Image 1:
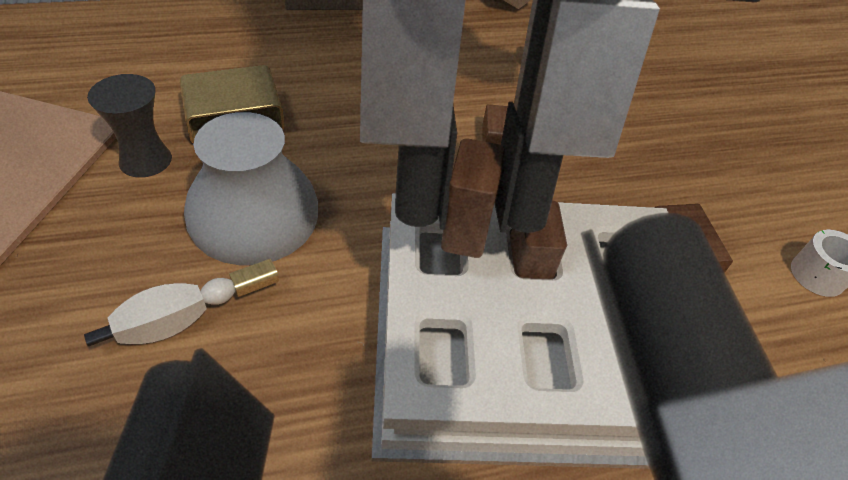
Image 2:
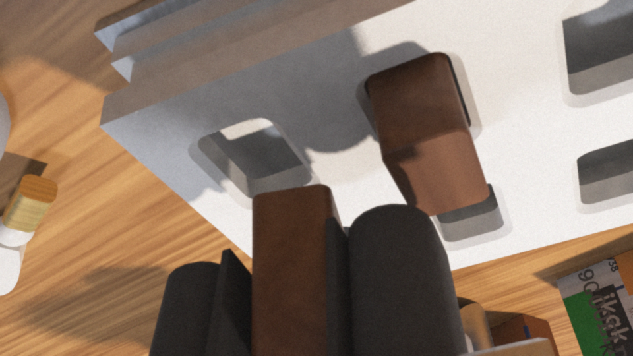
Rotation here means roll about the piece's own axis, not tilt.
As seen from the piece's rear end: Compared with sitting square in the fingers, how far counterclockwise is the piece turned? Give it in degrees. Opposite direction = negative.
-12

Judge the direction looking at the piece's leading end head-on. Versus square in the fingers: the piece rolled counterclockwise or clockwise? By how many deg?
12° counterclockwise
